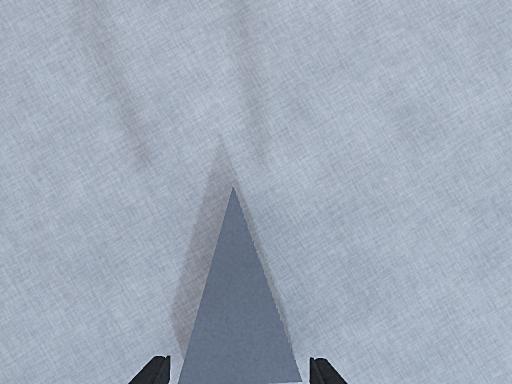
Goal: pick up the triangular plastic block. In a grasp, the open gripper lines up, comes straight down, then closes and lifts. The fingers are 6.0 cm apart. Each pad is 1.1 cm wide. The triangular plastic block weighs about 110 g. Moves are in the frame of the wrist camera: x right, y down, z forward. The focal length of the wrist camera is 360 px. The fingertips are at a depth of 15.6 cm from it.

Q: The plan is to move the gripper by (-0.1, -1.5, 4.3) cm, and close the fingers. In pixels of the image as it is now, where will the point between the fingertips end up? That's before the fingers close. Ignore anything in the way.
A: (241, 302)

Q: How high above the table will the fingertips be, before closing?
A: 3.7 cm

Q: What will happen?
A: The fingers miss it, and close on air.

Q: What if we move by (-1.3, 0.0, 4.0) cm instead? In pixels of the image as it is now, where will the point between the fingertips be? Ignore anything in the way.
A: (219, 332)

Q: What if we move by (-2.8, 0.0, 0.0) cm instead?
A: (174, 368)
